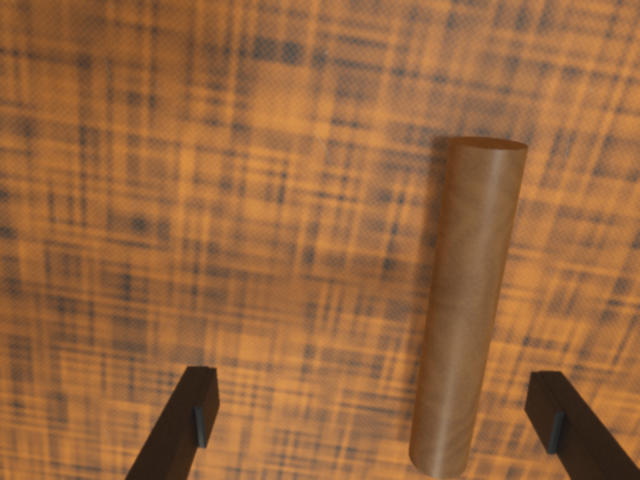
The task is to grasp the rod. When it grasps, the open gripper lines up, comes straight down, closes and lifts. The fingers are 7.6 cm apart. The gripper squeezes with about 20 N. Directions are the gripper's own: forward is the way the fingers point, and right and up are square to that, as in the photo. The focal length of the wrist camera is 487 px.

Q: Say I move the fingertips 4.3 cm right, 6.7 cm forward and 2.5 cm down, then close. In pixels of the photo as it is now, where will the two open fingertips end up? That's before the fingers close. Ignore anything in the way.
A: (368, 331) and (564, 333)

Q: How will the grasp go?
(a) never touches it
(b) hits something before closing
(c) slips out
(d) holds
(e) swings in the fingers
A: c
